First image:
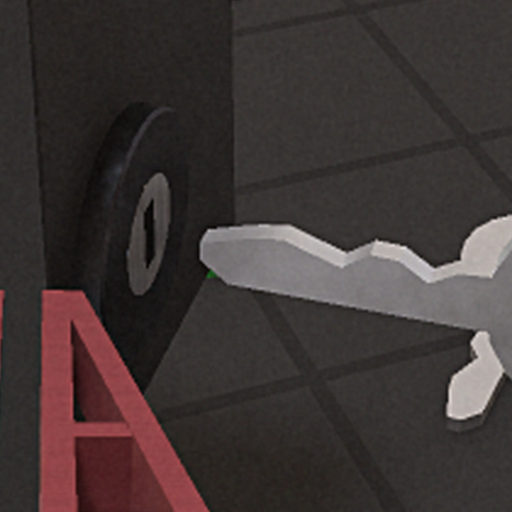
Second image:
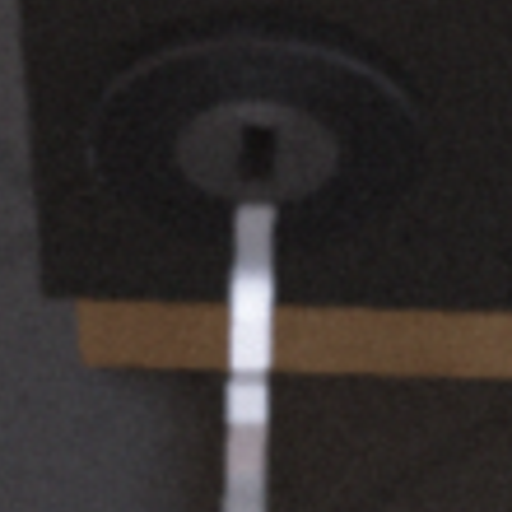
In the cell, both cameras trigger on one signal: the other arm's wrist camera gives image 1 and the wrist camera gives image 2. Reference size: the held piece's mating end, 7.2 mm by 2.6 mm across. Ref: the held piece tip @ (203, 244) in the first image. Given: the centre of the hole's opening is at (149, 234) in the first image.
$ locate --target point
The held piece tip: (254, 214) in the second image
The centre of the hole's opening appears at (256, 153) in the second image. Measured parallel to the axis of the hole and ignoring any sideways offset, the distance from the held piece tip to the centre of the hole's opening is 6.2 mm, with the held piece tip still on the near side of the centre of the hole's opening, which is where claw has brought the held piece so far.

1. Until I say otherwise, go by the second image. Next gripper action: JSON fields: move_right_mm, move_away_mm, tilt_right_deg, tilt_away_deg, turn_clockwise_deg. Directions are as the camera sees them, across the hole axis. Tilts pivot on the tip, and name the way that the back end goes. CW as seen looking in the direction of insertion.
{"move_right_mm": 0.0, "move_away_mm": -0.1, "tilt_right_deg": 0, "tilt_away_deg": 0, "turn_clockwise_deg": 0}
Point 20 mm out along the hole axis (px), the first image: (329, 266)
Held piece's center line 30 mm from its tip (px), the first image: (482, 295)
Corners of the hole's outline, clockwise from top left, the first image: (152, 196), (155, 254), (145, 271), (143, 212)
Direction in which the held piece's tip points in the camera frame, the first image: [-0.95, -0.14, 0.26]
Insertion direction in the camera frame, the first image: [-0.96, -0.13, 0.26]
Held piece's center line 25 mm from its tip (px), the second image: (245, 485)
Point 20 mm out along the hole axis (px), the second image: (250, 359)
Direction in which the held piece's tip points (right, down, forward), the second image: [-0.03, -0.83, 0.56]
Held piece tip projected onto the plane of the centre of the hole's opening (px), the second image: (256, 153)
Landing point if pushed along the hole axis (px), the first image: (149, 234)
